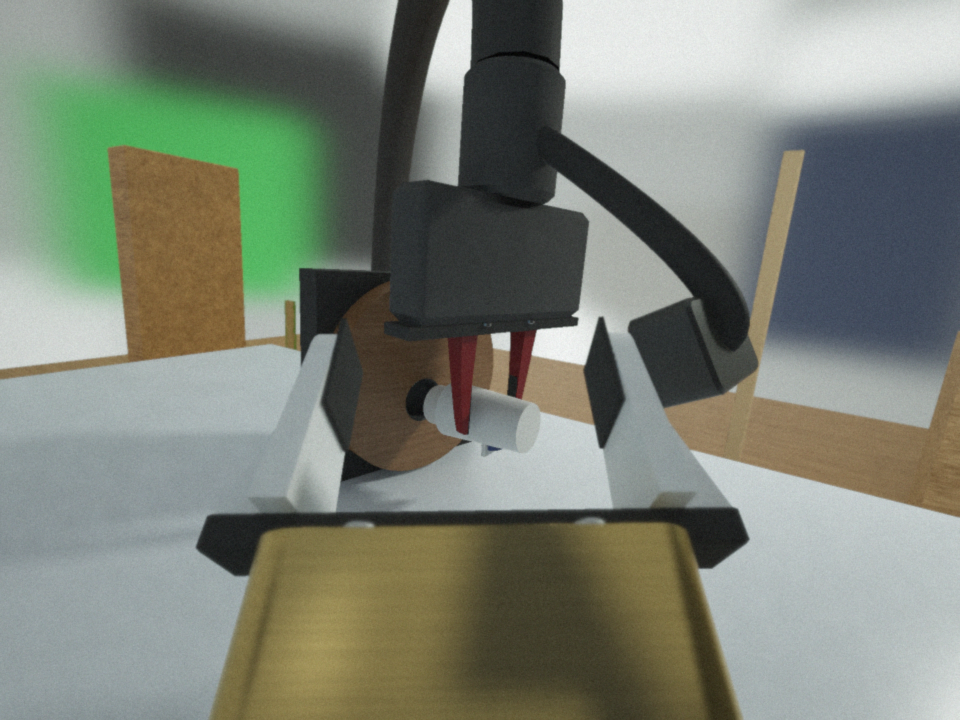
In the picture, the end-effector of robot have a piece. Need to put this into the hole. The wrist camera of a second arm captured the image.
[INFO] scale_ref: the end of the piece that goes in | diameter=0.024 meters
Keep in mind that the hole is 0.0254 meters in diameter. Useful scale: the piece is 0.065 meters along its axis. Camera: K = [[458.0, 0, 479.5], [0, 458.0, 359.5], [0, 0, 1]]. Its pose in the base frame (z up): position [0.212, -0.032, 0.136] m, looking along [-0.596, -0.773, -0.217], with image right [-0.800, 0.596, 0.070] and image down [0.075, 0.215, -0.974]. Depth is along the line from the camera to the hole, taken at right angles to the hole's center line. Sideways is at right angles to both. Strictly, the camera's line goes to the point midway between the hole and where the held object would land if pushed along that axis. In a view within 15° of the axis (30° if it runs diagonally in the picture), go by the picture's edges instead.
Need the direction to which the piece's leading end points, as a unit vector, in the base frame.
[0.32, -0.95, -0.03]
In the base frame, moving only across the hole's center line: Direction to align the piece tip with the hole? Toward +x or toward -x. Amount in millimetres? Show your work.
Move toward the bottom of the picture ≈ 0.7 mm, along [0.46, 0.06, -0.89]
Move further from the camera ≈ -2.9 mm, along [-0.88, -0.11, -0.46]
x: 0.7 × 0.46 + -2.9 × -0.88 = 2.9 mm
=> +x, 2.9 mm
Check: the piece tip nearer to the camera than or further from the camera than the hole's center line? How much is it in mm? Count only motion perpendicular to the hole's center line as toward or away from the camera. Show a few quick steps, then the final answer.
Leading end at (435, 403), hole at (423, 399)
Gap along the axis ≈ 8.5 mm
Pushed straight in, it lands at (427, 400)
Its miss has a component of 3.5 px further from the camera
Scale that way ≈ 1.21 px/mm
Offset = 3.5 / 1.21 = 2.9 mm
=> further, 2.9 mm
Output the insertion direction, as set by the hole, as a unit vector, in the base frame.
[0.12, -0.99, 0.00]
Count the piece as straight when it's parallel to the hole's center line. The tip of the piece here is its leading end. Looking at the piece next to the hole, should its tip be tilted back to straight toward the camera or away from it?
Its tip should be tilted back away from the camera.
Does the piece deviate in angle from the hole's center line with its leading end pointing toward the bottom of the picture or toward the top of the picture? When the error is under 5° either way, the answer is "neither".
down
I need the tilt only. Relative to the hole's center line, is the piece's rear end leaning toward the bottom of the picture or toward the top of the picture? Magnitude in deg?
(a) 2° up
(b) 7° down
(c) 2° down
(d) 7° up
d
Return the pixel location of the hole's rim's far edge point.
(437, 405)
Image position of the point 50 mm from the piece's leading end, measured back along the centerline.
(505, 422)
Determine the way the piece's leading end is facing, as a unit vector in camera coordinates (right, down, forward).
[-0.82, -0.15, 0.55]
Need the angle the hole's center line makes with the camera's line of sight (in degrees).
41°
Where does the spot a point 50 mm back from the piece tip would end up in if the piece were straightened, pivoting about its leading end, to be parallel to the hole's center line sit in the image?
(493, 428)
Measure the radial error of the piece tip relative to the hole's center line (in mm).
3.0 mm
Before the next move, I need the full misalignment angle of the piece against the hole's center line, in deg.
12°
